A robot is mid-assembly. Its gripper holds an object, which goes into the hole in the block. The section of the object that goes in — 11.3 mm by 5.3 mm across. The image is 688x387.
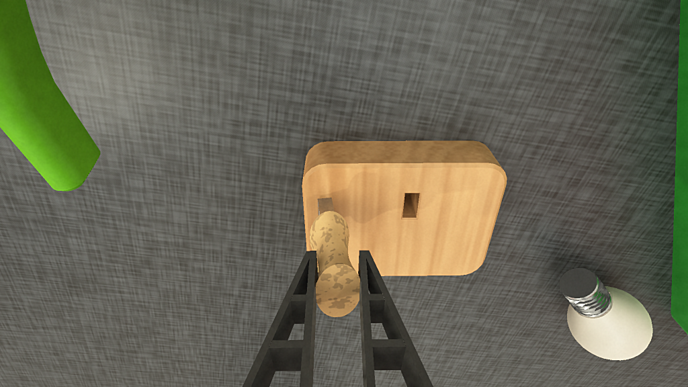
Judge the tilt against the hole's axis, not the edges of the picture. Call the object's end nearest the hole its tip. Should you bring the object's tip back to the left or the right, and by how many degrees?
The right, 7°

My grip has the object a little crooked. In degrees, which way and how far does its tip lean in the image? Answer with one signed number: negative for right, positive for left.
7°

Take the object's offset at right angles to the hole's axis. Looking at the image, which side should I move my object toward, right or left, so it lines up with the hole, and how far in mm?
Right, 32.5 mm

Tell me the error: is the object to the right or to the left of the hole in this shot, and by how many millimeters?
To the left, 32.5 millimeters

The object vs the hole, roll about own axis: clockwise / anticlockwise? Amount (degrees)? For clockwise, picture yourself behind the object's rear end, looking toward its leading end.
0°
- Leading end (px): [324, 209]
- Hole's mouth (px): [411, 206]
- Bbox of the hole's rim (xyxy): [402, 193, 420, 218]
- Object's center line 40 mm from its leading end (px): [338, 292]
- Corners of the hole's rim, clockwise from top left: [405, 194], [420, 193], [416, 218], [402, 218]
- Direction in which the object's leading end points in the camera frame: [-0.14, -0.57, 0.81]
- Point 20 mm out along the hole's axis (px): [420, 241]
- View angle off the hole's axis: 38°

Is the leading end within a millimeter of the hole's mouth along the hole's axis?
Yes
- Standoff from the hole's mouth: 0.5 mm
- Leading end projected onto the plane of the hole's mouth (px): [324, 208]
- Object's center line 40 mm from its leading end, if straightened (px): [320, 292]
